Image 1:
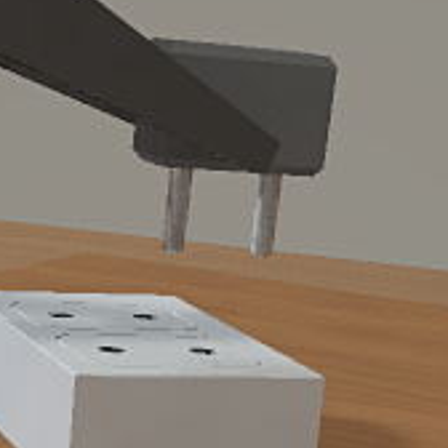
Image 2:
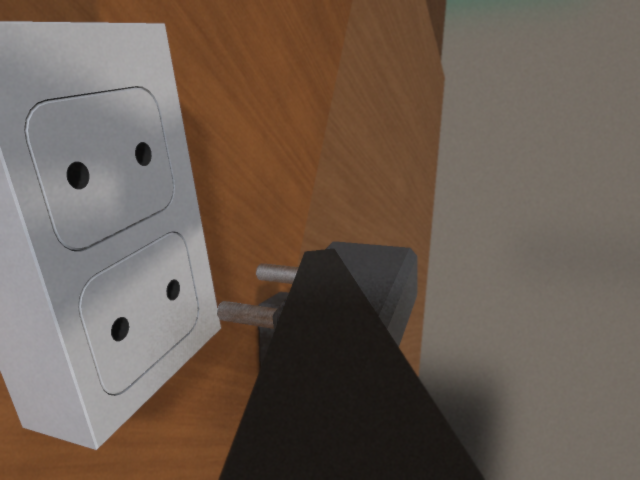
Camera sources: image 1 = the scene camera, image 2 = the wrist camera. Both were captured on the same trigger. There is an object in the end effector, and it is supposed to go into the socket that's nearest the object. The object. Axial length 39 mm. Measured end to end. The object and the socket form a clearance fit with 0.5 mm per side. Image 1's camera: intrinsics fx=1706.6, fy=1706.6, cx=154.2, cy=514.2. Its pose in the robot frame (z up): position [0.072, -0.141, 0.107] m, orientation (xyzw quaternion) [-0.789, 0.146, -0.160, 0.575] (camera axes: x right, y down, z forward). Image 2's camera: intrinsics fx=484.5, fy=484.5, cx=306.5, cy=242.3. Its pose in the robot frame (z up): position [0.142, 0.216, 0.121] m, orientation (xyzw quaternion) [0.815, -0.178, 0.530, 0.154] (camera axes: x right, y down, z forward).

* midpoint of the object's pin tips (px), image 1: [217, 253]
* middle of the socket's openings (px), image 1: [157, 350]
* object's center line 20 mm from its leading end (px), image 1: [229, 149]
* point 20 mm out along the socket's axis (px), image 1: [166, 248]
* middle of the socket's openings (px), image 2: [148, 308]
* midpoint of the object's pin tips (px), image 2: [241, 289]
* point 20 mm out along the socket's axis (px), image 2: [219, 318]
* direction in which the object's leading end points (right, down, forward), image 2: [-0.93, -0.08, 0.37]
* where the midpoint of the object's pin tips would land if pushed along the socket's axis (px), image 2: [176, 282]
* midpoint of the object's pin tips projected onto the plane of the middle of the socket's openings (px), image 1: [208, 349]

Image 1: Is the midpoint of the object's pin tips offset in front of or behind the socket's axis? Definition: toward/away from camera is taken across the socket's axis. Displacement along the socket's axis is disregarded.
behind

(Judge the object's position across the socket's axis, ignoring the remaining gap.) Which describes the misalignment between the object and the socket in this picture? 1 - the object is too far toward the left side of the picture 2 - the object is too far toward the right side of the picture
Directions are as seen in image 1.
2

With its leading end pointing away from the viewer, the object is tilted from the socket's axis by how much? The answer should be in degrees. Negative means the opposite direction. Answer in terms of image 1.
1

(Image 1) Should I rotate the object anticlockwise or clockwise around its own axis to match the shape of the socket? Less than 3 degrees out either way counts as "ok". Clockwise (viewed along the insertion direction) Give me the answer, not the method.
ok

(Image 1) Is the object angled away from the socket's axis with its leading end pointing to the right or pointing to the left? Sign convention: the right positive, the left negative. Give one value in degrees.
-1
